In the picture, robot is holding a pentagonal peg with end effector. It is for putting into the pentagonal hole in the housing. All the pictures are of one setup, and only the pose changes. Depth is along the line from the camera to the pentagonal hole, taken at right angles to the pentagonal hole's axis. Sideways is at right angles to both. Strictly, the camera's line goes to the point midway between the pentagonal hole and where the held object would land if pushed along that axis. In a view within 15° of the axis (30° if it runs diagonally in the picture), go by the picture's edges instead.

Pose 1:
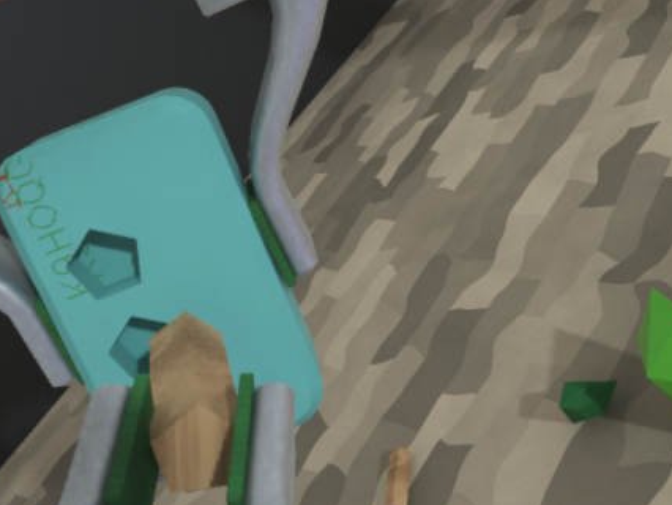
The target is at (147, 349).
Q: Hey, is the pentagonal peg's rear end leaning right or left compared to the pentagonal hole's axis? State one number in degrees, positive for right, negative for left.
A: +6
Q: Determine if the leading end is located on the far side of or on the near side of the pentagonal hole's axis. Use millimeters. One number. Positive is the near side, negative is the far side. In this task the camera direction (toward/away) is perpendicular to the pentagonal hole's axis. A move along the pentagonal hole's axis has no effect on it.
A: +6.0
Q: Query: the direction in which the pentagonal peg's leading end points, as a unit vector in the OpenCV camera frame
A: [-0.25, -0.12, 0.96]

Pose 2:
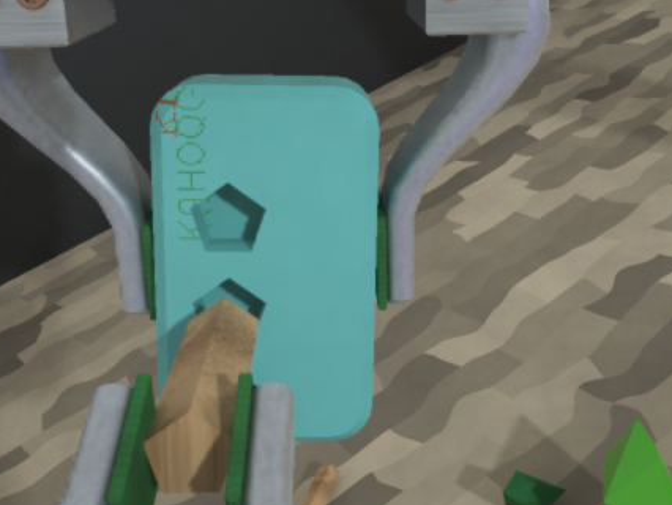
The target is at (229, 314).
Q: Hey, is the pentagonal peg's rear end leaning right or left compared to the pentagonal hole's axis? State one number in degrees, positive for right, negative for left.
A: 0
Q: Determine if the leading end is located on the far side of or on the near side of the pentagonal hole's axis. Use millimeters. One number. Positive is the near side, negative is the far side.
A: 0.0
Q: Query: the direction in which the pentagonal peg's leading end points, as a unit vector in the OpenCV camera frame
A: [-0.05, -0.20, 0.98]

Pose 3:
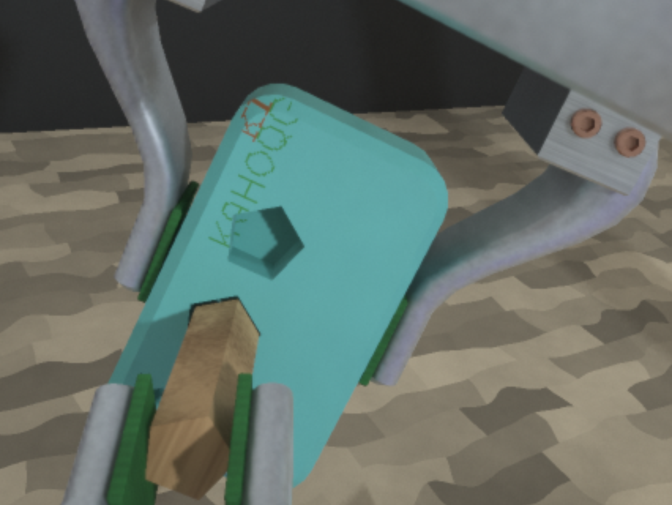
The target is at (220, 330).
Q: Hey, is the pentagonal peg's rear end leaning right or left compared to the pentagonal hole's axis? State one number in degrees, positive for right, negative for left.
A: 0
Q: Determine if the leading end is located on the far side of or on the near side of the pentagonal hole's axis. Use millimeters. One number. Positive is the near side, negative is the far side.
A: +0.2
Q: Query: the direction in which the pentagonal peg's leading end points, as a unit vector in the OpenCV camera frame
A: [-0.06, -0.20, 0.98]

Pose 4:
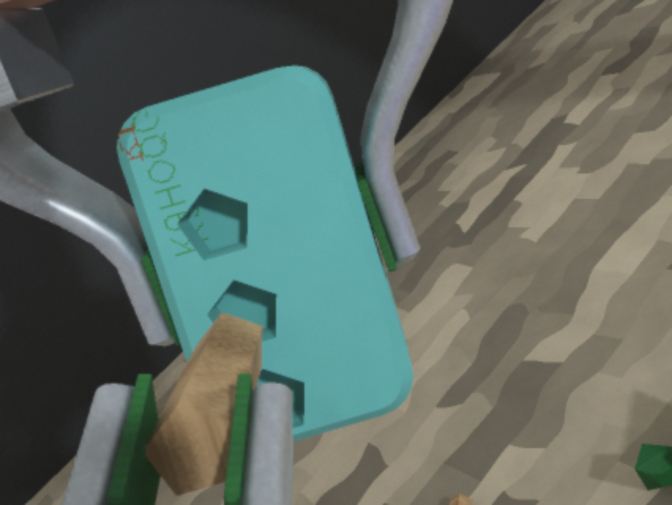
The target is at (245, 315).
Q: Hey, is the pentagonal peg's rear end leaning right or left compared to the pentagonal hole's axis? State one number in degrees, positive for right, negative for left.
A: 0
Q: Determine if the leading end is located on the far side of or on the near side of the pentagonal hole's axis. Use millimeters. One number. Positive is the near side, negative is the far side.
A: -2.9
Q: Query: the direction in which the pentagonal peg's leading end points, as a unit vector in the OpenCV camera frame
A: [-0.03, -0.11, 0.99]

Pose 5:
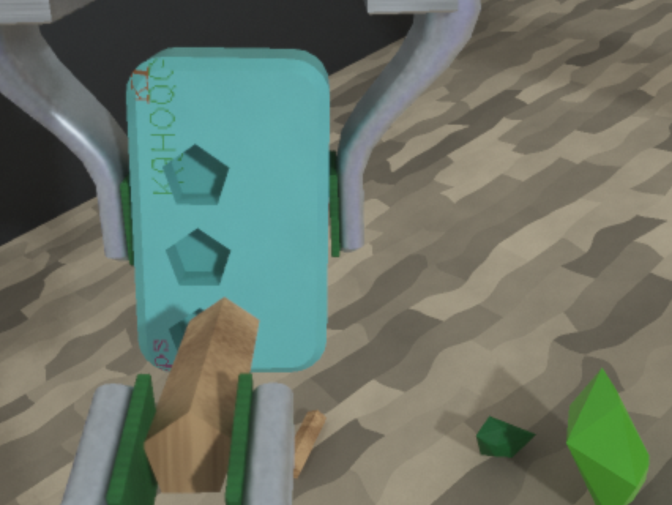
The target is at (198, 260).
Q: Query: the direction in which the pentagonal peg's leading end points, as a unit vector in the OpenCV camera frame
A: [-0.05, -0.20, 0.98]

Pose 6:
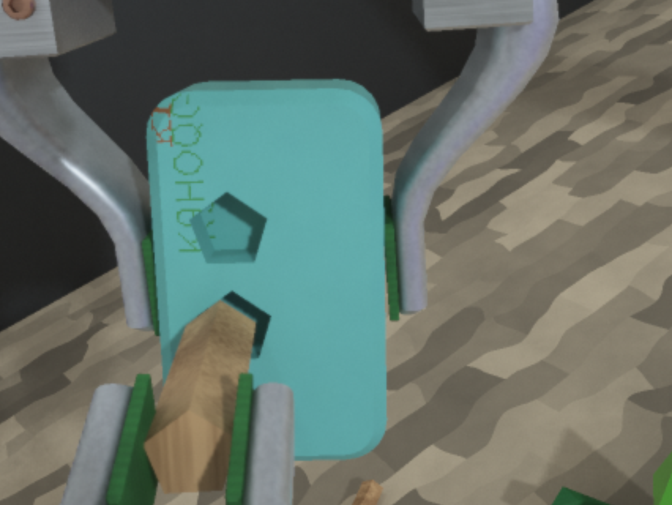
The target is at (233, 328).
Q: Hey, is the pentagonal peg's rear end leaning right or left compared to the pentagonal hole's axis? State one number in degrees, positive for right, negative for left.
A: +4
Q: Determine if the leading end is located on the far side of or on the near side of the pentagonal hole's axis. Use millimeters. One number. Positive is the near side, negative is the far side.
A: -1.0
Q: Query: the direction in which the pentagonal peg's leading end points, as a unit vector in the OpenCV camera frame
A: [-0.07, -0.18, 0.98]

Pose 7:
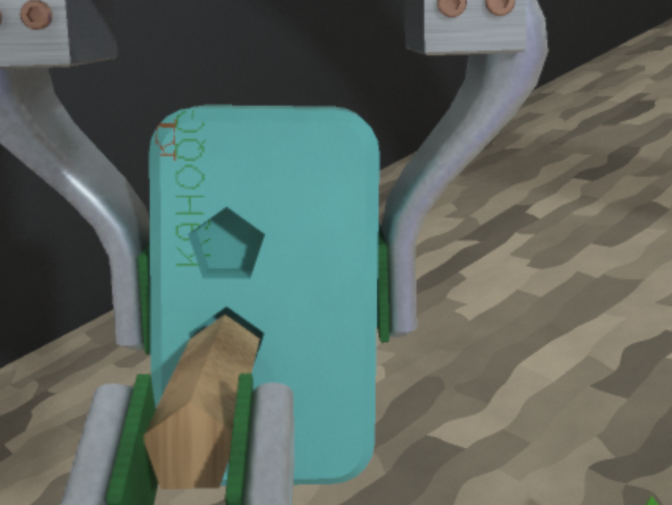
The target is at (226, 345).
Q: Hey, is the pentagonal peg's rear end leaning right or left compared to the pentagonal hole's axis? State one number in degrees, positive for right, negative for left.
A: 0
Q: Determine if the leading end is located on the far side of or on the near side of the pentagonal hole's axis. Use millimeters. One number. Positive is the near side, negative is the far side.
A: -0.1
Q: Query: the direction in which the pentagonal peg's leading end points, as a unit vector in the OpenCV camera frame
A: [-0.06, -0.09, 0.99]

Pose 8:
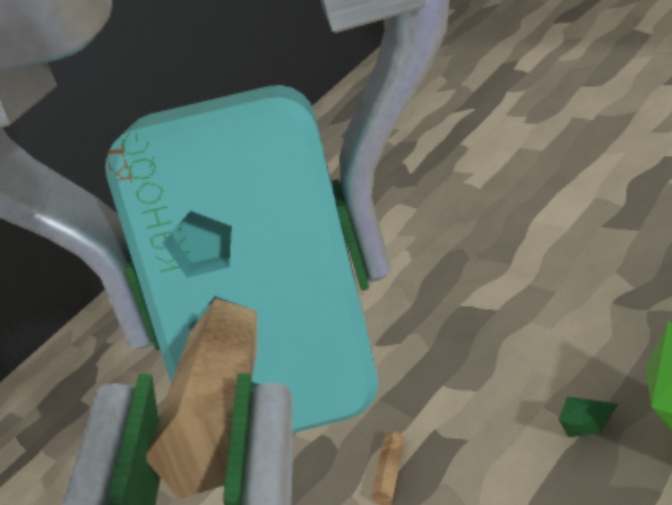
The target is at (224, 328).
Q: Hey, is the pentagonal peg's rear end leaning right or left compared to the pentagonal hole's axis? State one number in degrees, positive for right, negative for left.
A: -2
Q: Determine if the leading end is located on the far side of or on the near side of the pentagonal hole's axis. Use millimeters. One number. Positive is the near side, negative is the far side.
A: +7.4
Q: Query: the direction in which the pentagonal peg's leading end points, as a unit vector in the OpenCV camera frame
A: [-0.05, -0.20, 0.98]
